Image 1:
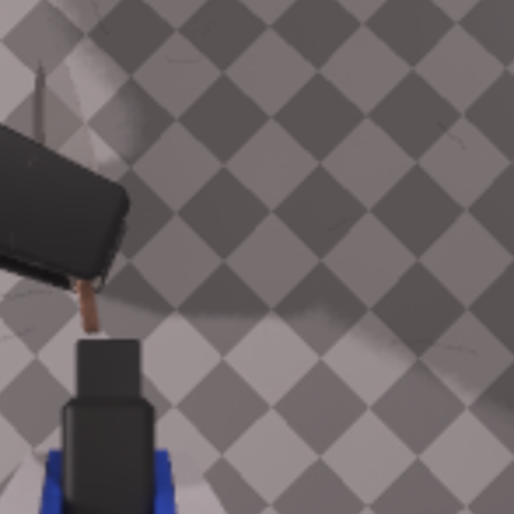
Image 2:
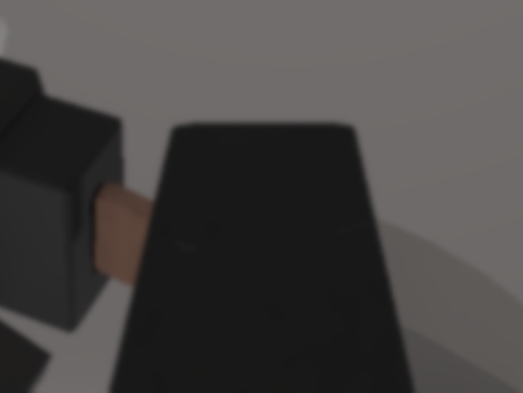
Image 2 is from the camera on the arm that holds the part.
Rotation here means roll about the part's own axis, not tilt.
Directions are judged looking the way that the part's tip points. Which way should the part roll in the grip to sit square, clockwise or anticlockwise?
anticlockwise
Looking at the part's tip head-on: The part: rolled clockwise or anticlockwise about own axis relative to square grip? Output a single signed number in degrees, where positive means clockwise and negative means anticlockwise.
-4
